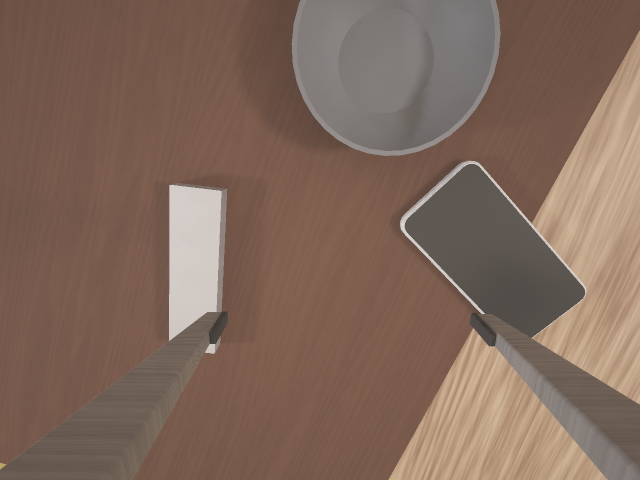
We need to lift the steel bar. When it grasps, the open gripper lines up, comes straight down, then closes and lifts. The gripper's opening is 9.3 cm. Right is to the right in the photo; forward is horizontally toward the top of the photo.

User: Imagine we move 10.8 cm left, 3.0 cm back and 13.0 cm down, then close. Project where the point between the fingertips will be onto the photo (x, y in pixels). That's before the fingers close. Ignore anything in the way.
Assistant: (198, 272)

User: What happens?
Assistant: It's held firmly, and lifts cleanly.
